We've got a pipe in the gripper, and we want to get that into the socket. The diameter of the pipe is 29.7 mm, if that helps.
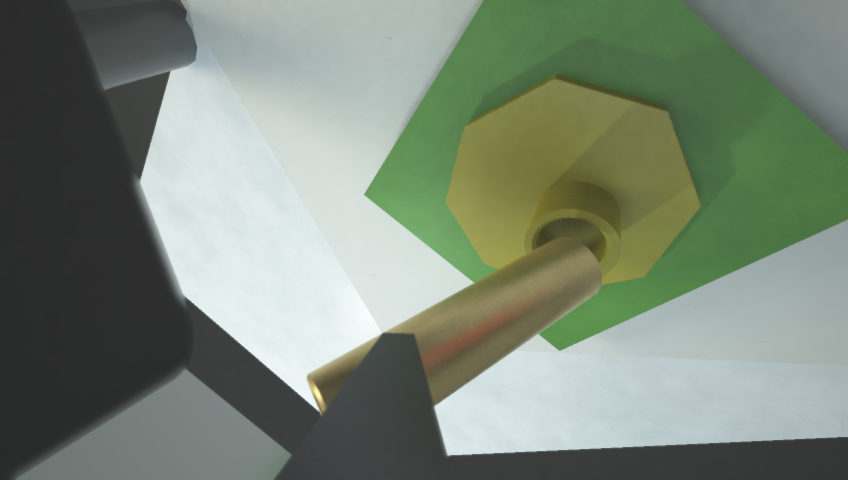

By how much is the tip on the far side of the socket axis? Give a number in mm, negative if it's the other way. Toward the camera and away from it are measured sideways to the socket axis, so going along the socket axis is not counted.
-2

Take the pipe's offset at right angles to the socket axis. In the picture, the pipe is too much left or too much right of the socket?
Too much right
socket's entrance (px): (570, 248)
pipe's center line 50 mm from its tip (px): (489, 318)
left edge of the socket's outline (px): (535, 243)
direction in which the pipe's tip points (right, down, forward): [0.82, -0.36, 0.44]
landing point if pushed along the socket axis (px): (574, 245)
